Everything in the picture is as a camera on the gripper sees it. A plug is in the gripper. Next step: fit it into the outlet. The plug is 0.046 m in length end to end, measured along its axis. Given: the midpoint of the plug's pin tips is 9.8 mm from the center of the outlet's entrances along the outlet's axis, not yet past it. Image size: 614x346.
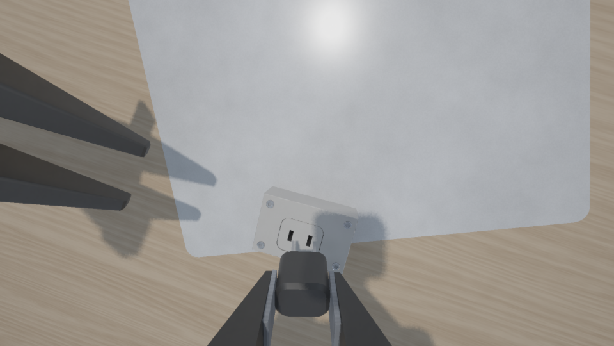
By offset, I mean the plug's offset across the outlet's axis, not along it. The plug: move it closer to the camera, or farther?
Farther
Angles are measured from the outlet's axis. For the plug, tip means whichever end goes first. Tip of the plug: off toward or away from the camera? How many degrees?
Toward, 6.0°
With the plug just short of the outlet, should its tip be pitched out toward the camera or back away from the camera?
Back away from the camera
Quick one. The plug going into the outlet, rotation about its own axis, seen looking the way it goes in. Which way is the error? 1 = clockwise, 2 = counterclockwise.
2
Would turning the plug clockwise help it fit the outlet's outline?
Yes.
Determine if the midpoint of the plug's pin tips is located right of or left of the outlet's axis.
right
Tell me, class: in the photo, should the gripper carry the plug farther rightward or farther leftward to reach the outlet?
It should carry it farther leftward.
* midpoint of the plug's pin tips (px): [303, 245]
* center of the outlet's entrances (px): [299, 238]
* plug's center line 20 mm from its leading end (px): [303, 266]
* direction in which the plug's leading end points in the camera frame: [0.00, -0.31, 0.95]
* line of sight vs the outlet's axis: 24.8 degrees
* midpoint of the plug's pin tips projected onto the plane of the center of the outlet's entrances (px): [305, 238]
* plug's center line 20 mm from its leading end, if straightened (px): [298, 261]
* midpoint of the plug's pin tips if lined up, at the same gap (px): [297, 244]
